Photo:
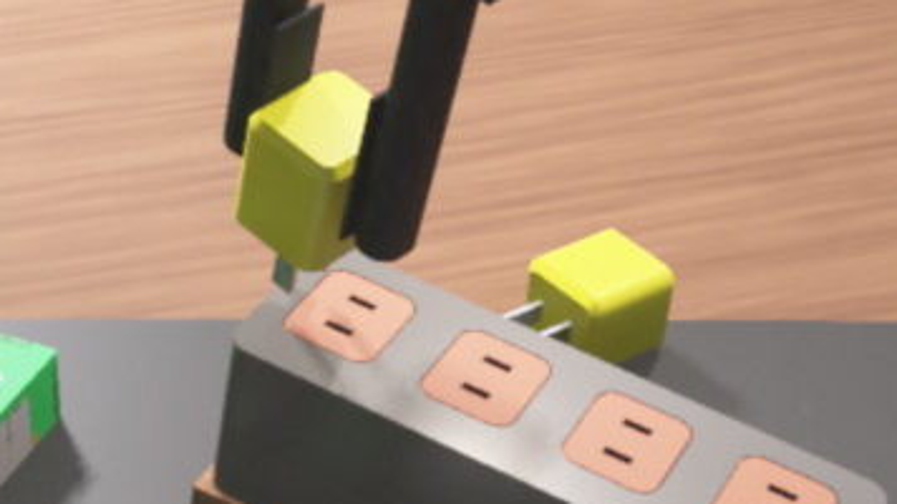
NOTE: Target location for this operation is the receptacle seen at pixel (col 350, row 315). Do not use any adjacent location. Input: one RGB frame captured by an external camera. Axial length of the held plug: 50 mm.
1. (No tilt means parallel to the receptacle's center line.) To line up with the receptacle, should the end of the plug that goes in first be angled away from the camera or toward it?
toward

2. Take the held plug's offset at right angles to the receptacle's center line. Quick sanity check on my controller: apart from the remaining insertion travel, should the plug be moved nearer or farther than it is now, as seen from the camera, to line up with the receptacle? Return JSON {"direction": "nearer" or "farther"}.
{"direction": "nearer"}

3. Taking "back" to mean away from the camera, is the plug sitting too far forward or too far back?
too far back

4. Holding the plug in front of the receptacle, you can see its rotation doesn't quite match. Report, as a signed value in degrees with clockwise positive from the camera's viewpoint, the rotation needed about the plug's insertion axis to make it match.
-14.0 degrees

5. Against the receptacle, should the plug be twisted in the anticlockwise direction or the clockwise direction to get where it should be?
anticlockwise

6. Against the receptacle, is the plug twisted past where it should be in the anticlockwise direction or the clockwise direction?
clockwise

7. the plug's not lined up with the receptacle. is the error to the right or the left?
to the left
